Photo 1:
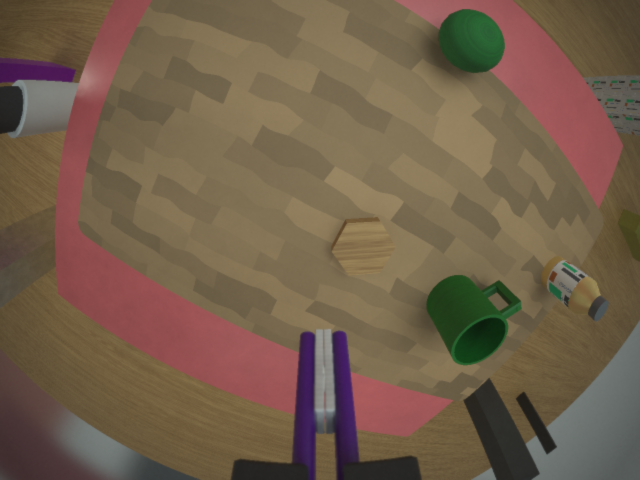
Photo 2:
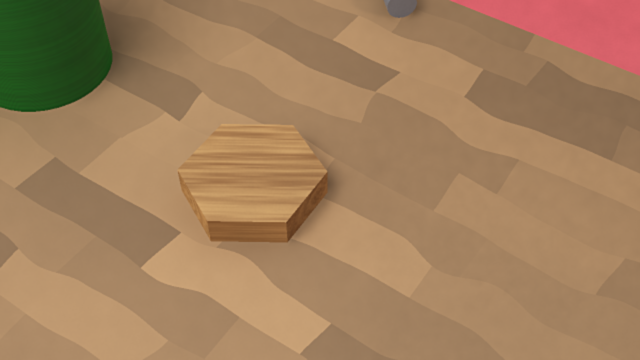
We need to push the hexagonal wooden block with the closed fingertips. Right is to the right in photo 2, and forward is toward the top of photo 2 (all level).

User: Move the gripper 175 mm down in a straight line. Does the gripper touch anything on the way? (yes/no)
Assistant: no
